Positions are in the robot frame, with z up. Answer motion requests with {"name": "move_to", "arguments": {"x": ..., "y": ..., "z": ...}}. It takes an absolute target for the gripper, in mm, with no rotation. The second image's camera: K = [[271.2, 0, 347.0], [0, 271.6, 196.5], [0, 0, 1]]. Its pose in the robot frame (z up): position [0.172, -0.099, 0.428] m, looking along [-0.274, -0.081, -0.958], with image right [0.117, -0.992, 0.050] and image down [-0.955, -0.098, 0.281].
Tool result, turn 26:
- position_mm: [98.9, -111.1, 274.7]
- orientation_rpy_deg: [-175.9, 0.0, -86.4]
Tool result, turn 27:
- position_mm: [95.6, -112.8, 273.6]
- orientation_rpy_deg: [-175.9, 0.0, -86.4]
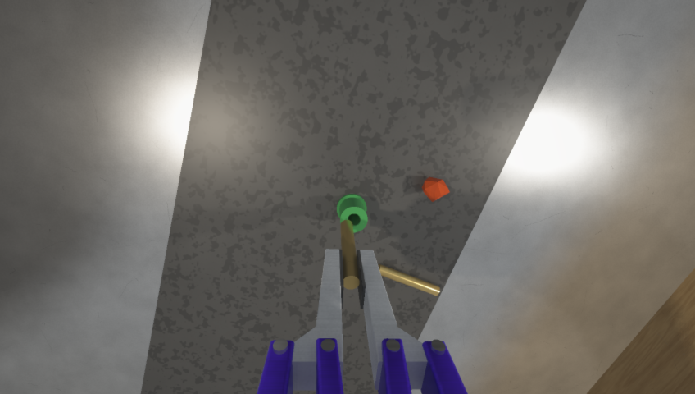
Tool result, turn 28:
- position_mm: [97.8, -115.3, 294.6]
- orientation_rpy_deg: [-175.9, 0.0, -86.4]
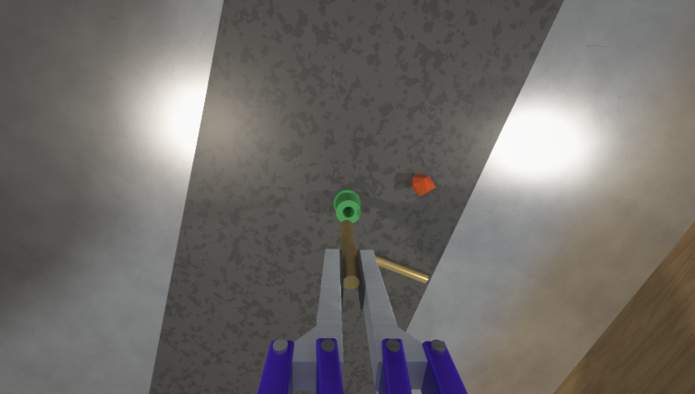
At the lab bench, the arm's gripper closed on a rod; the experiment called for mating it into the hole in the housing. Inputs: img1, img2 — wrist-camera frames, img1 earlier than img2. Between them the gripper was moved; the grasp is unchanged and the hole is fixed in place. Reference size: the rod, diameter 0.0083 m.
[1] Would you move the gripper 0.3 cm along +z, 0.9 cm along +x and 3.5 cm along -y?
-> {"name": "move_to", "arguments": {"x": 106.8, "y": -150.3, "z": 297.6}}
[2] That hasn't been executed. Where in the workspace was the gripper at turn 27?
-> [95.6, -112.8, 273.6]
